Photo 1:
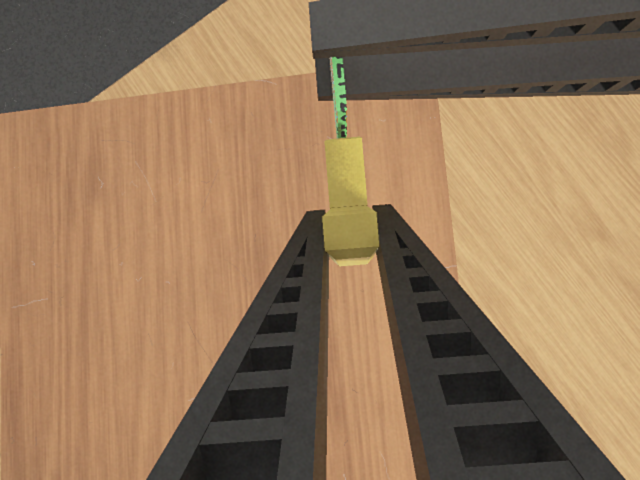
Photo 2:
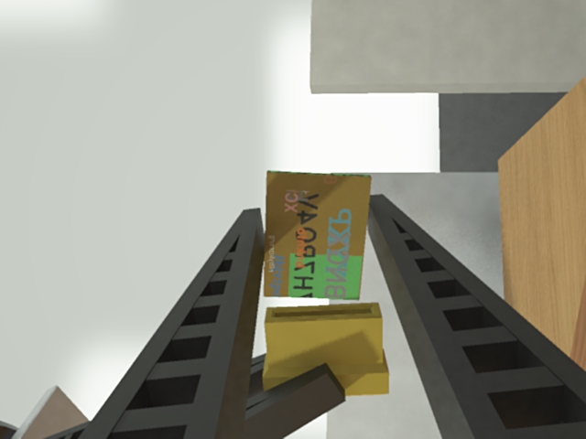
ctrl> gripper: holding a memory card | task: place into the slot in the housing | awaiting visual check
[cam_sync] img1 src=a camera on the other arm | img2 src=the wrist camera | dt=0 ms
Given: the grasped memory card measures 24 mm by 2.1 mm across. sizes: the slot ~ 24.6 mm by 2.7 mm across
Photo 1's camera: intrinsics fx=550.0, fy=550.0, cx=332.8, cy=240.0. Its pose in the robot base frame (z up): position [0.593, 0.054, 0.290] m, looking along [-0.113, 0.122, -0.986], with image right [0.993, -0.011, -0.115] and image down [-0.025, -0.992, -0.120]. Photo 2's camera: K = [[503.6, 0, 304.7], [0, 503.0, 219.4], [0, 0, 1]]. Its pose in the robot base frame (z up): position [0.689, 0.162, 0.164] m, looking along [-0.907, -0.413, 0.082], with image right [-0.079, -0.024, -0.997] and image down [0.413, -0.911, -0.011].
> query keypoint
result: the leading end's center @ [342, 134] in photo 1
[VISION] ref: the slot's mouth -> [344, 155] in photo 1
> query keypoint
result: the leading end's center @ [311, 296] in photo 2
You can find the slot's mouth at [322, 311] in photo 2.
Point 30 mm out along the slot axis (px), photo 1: [333, 27]
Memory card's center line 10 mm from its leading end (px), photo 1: [338, 92]
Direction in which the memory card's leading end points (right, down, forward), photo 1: [0.08, 0.98, -0.20]
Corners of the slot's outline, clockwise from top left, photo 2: [274, 310], [370, 306], [371, 311], [273, 316]
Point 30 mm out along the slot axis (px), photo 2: [317, 198]
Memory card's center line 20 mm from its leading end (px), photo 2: [316, 222]
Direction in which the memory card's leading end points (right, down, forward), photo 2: [-0.05, 0.94, 0.35]
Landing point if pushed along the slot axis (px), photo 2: [312, 311]
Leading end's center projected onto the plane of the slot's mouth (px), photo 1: [343, 152]

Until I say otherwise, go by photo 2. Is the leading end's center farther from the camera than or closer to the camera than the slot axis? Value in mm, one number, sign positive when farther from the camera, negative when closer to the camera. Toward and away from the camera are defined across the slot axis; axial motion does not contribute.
0

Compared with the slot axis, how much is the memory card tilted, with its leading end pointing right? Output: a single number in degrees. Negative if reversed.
-6

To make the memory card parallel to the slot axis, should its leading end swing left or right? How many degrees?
6° right

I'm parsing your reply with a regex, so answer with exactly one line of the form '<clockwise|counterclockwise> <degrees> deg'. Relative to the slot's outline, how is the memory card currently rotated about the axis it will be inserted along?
counterclockwise 2 deg

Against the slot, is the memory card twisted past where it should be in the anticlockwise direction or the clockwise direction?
anticlockwise

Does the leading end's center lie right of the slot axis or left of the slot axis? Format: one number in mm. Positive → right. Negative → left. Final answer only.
-3

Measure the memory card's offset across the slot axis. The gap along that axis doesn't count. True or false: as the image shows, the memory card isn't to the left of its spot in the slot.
False

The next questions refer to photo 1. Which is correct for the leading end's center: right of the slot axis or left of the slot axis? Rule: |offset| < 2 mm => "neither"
neither

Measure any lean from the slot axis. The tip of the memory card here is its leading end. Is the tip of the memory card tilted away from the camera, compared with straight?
No
